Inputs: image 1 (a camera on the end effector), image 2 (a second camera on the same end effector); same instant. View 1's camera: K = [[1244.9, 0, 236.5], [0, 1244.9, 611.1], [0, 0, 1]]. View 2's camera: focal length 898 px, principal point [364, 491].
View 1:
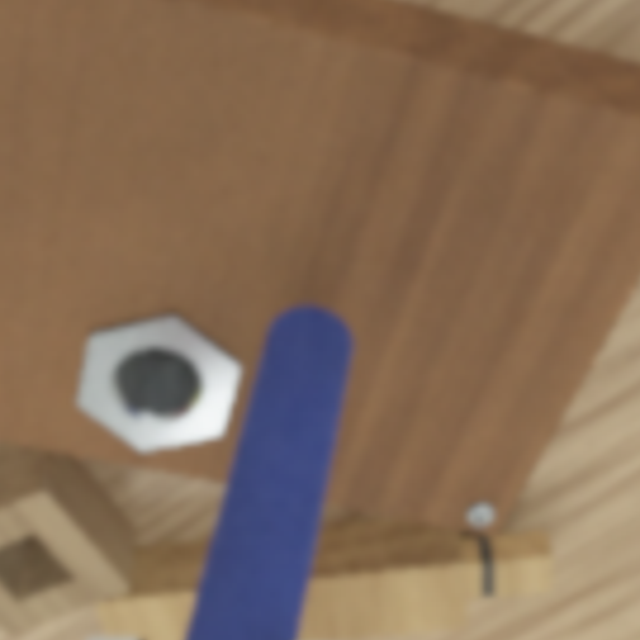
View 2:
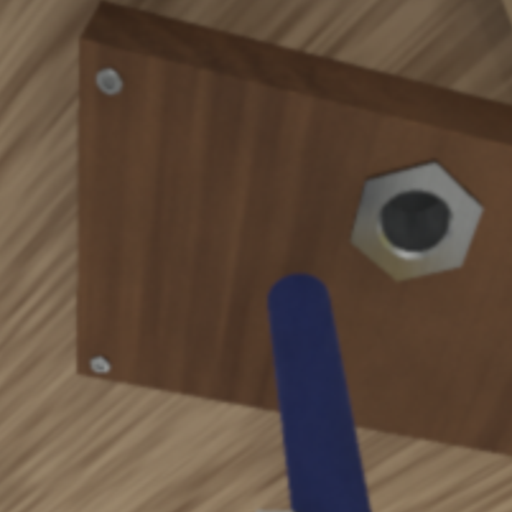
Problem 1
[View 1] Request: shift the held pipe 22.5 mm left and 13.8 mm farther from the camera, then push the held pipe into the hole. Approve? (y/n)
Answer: No. Tilt the held pipe's back end 9° right, pivoting on its tip. Then make that move, and push it straight in.
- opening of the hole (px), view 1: [157, 386]
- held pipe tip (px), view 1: [309, 343]
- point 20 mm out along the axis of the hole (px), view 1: [148, 472]
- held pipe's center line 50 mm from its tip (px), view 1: [251, 593]
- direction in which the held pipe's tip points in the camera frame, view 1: [0.17, -0.73, 0.66]
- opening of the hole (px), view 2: [415, 225]
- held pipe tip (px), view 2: [298, 300]
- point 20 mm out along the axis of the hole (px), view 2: [417, 285]
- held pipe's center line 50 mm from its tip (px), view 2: [326, 481]
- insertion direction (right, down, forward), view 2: [0.02, -0.74, 0.67]
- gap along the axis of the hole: 6.6 mm
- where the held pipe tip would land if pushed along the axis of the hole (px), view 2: [300, 281]
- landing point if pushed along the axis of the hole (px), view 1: [308, 316]
